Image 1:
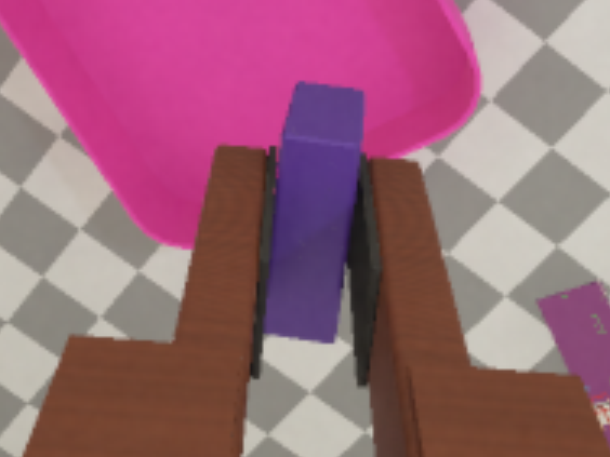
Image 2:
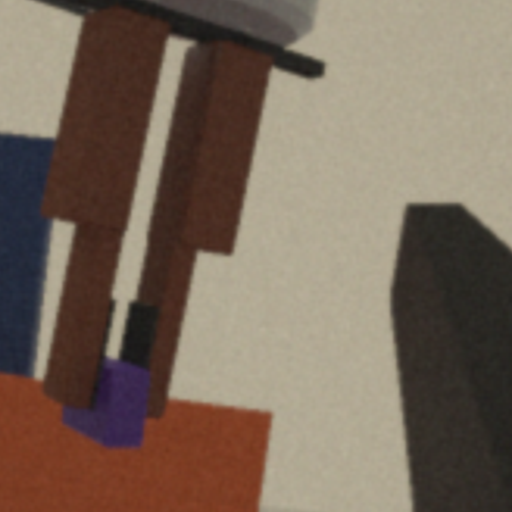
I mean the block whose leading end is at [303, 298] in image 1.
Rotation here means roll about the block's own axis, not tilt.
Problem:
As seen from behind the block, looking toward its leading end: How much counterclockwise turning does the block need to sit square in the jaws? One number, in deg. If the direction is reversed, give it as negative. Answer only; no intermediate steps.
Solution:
+5
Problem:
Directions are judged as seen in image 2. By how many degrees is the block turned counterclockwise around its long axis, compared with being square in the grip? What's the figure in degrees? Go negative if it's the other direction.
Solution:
+5
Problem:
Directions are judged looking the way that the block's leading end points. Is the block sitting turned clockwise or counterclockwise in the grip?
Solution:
clockwise
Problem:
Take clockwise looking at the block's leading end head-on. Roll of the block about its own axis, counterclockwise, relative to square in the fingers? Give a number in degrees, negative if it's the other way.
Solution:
+5
